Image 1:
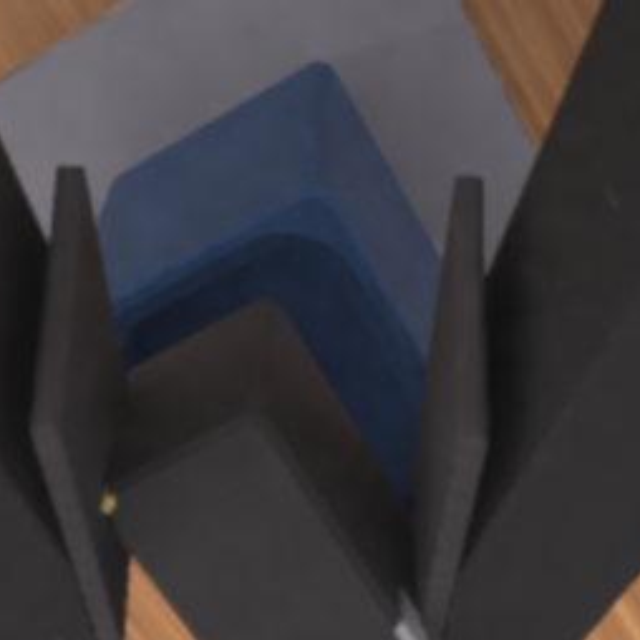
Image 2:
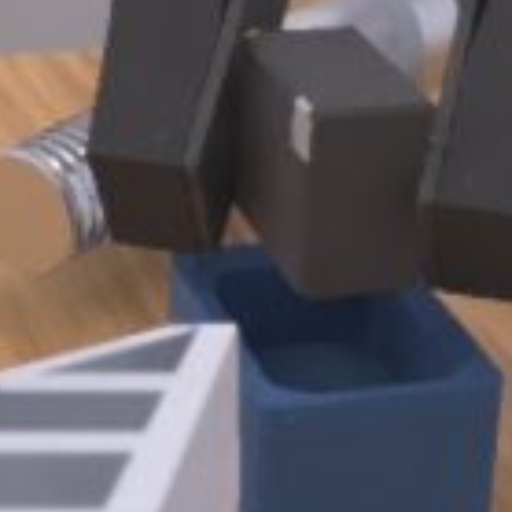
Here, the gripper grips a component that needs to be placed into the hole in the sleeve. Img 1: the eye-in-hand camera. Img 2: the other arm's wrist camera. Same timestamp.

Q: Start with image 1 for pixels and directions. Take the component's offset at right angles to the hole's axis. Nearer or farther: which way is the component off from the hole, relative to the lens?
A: Nearer
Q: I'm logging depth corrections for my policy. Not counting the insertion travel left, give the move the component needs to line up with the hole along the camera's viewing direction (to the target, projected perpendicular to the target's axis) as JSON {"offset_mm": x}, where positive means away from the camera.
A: {"offset_mm": 2.2}
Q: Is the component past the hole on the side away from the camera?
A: No
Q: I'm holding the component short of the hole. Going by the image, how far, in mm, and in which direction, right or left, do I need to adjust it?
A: 1.4 mm, right
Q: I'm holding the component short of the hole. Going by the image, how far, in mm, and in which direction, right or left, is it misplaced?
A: 1.4 mm, left
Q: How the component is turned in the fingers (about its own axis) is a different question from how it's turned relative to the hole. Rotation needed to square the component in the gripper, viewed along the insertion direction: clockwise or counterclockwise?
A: Clockwise
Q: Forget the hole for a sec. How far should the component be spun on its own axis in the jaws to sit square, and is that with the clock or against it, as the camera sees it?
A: 31 degrees with the clock
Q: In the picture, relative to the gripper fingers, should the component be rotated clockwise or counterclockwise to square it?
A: It should be rotated clockwise.
